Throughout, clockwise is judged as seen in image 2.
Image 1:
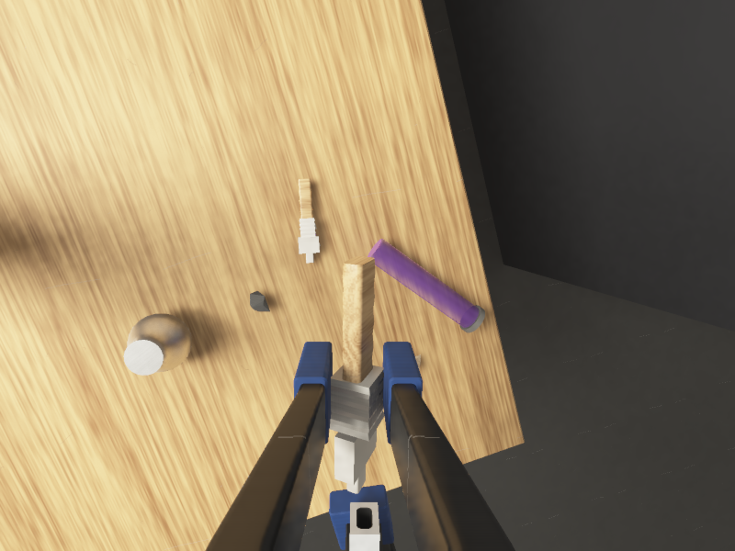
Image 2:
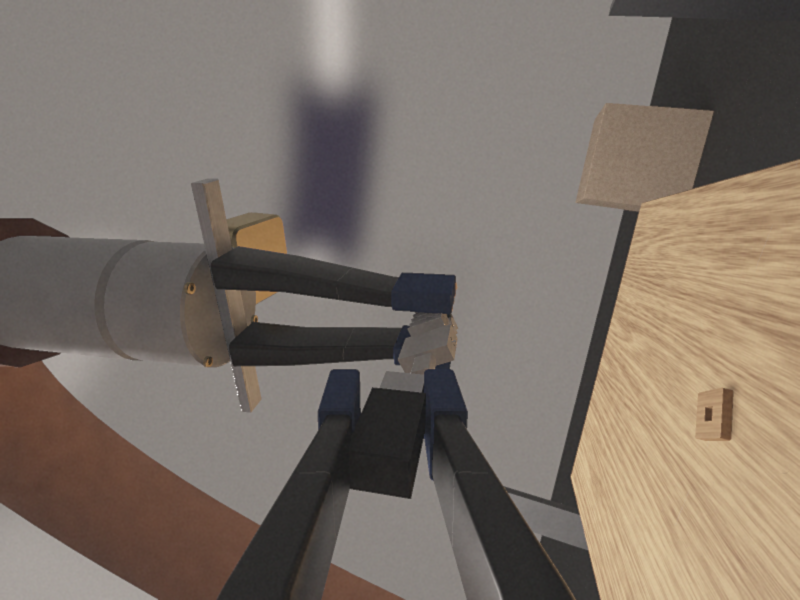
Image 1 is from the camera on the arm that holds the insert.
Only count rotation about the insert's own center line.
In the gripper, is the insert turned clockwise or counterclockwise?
Counterclockwise
